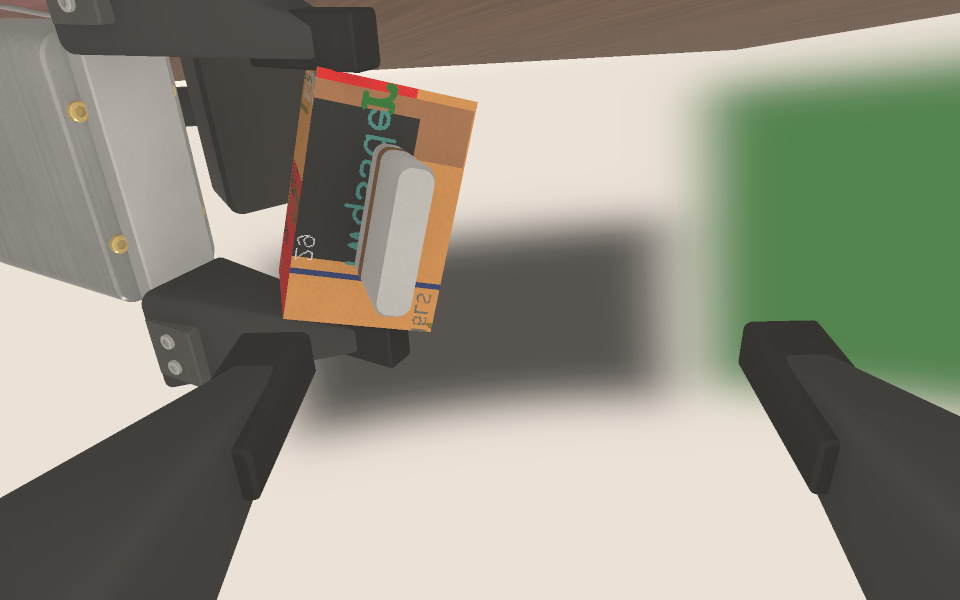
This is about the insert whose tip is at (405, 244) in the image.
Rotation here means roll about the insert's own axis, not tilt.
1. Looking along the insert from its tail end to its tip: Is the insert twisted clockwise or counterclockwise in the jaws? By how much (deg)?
17° counterclockwise
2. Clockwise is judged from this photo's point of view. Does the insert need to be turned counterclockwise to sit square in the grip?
Yes
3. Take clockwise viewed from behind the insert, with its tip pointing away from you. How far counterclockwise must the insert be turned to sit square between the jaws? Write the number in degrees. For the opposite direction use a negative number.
-17
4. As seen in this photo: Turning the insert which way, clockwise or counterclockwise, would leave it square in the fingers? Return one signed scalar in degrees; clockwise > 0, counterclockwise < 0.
-17
